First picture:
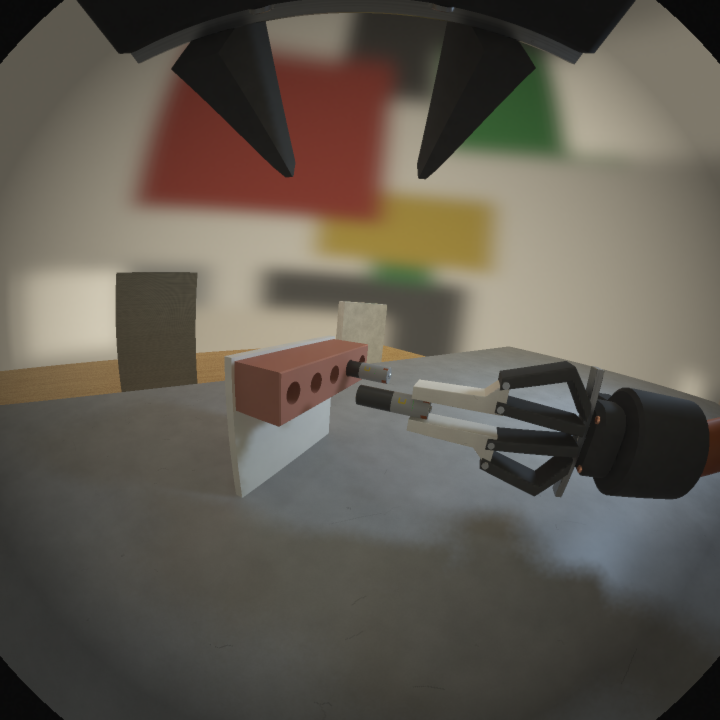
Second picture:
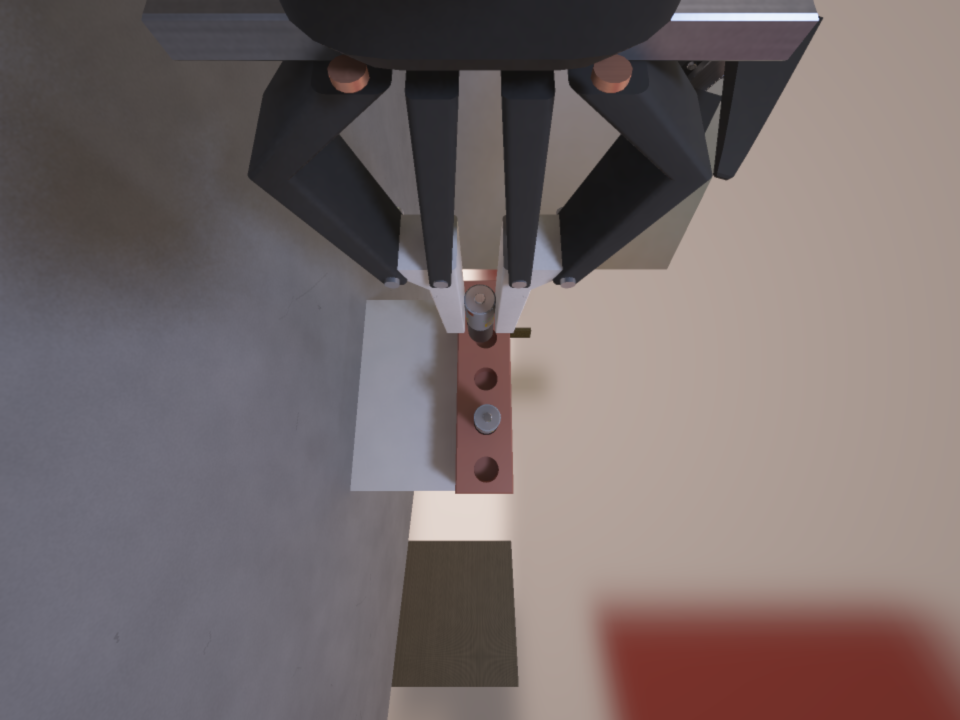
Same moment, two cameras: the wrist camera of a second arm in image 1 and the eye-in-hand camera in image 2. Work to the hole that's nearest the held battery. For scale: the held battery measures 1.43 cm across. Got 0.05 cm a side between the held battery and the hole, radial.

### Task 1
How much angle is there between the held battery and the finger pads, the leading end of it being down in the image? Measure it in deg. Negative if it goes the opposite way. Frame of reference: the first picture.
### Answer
0
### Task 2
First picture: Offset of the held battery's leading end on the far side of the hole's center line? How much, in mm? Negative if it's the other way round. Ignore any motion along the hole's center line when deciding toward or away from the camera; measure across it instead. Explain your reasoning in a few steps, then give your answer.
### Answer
The first picture: leading end at (358, 394), hole at (316, 382)
The second picture: leading end at (480, 330), hole at (485, 337)
Let g be the gap along the axis, d the offset away from the first picture's camera, and s the offset downward in the first picture
s ≈ 1.2 mm
In the first picture it looks 30.5 mm out along the axis: 0.87 g + 0.48 d = 30.5
In the second picture it looks 3.7 mm out along the axis: 0.31 g - 0.91 d + 0.28 s = 3.7
Solving: g = 31.2 mm, d = 6.9 mm
So: +6.9
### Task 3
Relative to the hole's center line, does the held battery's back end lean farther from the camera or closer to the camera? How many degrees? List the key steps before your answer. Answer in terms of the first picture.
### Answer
If it were straight, the held battery would be seen about 70° from end-on
It's seen about 72° from end-on
Its back end leans 72 - 70 = 2° farther from the camera, so its leading end points closer to the camera
So: farther, 2°
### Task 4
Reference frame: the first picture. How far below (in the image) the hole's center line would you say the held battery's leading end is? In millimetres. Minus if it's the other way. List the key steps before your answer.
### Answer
Leading end at (358, 394), hole at (316, 382)
Gap along the axis ≈ 31.1 mm
Pushed straight in, it lands at (320, 385)
Its miss has a component of 1.6 px down in the image
Scale that way ≈ 1.37 px/mm
Offset = 1.6 / 1.37 = 1.2 mm
So: +1.2
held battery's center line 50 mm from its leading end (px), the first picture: (429, 409)
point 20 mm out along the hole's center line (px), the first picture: (341, 388)
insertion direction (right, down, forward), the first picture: [-0.92, -0.17, 0.37]
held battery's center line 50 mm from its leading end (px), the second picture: (479, 299)
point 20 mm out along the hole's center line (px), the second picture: (486, 327)
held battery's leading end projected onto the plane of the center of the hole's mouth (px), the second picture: (480, 346)
